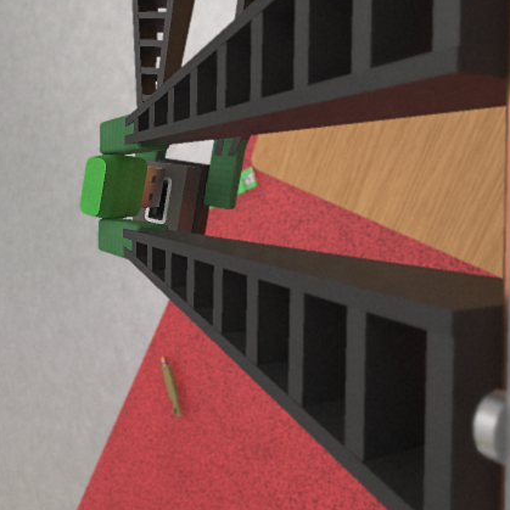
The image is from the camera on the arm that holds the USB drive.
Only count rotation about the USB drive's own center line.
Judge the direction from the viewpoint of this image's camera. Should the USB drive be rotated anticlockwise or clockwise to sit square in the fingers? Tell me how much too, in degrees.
Anticlockwise, 11 deg
